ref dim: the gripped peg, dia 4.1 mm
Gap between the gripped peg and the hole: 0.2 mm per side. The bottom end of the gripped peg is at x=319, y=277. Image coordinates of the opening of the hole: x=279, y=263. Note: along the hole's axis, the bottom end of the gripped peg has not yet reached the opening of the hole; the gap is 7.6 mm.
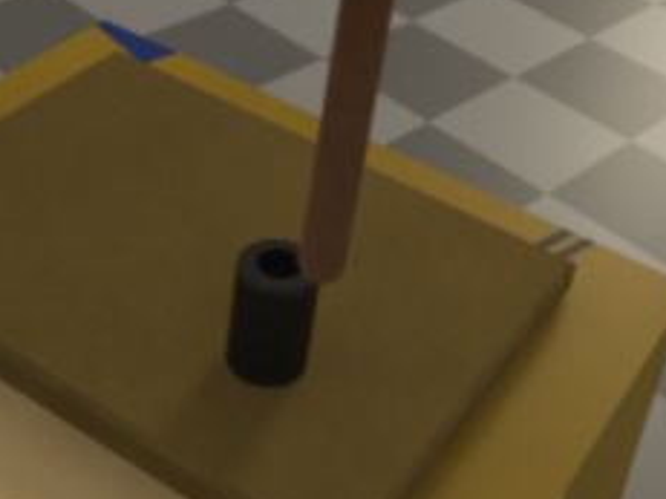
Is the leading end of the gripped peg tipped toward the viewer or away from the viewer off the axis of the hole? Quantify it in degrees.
0 deg
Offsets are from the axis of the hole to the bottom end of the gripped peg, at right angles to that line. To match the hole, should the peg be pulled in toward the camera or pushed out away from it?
Pushed out
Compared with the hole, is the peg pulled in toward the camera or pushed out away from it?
Pulled in
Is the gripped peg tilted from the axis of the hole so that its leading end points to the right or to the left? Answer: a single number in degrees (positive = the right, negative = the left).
-1
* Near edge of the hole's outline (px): x=276, y=278
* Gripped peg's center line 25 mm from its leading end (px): x=362, y=28
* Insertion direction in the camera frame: [-0.11, 0.87, 0.48]
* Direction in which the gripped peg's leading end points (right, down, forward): [-0.12, 0.87, 0.49]
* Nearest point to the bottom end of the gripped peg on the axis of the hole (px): x=288, y=200
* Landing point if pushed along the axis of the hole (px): x=308, y=343
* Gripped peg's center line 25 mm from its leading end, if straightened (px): x=358, y=26
